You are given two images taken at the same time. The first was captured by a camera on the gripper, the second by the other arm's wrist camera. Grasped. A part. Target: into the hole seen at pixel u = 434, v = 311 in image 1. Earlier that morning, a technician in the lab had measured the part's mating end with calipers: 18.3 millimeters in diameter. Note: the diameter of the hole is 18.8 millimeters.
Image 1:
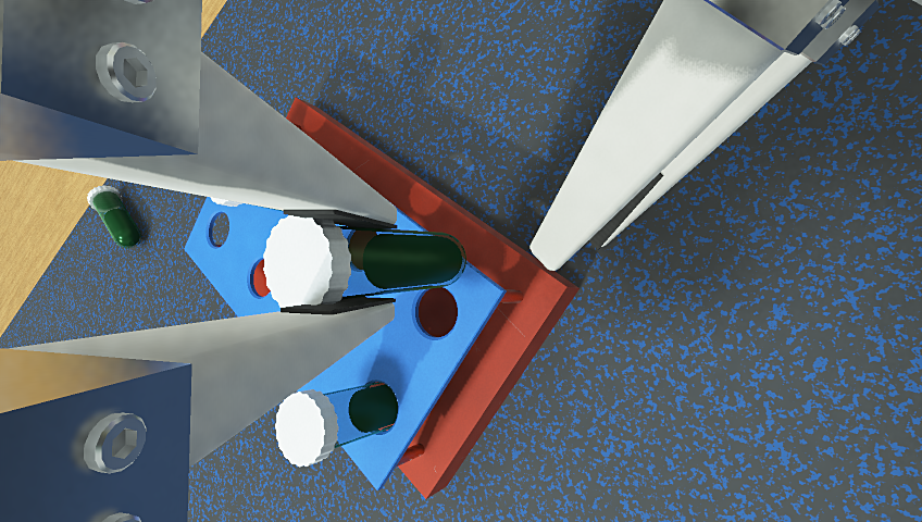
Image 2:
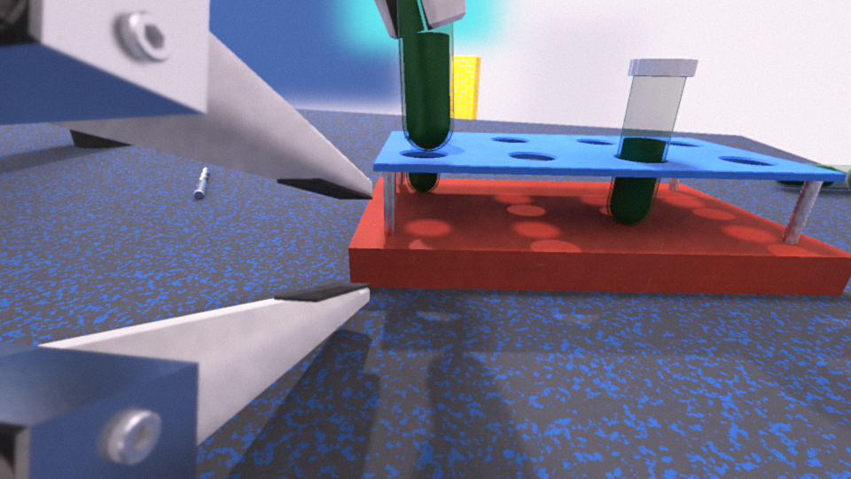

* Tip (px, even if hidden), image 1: (453, 259)
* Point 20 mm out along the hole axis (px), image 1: (400, 312)
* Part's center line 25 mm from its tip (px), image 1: (409, 260)
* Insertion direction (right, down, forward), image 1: [0.51, 0.08, 0.86]
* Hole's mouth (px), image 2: (423, 153)
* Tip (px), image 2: (429, 151)
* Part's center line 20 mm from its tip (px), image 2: (427, 91)
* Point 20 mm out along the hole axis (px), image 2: (424, 102)
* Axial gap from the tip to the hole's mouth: 4.6 mm
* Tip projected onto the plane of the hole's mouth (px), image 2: (428, 164)
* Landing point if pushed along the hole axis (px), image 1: (460, 260)
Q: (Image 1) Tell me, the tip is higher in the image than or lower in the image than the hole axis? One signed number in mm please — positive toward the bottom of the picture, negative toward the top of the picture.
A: -19.0
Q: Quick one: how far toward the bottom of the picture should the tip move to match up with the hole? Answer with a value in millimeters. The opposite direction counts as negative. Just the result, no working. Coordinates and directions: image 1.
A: 19.0
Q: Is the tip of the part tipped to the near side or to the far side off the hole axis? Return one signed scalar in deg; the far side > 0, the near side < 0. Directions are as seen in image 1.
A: 0
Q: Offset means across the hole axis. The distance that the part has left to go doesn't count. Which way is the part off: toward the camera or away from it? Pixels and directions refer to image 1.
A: Toward the camera, 9.4 mm.
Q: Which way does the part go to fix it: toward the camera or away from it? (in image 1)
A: Away from the camera, 9.4 mm.
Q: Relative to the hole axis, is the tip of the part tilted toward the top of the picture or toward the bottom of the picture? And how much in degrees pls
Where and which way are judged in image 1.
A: 6° up
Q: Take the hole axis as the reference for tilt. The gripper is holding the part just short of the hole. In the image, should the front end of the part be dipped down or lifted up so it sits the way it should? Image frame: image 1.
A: down
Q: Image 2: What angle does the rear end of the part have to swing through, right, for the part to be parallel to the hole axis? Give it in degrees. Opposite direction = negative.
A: 3
